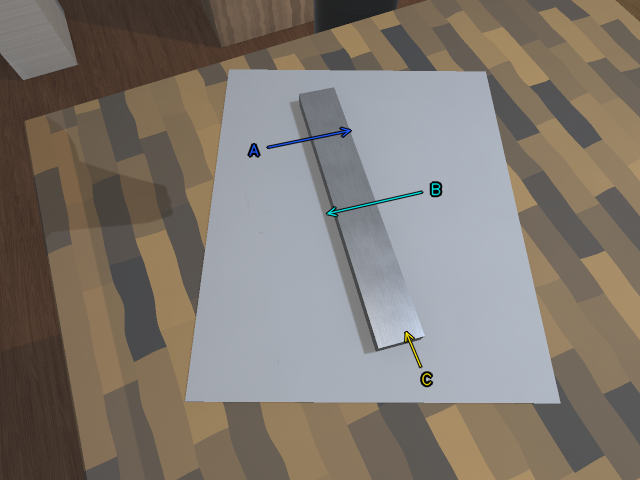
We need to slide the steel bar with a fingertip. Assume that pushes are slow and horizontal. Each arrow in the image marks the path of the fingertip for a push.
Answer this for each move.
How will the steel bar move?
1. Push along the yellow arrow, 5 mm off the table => It slides along with almost no turn.
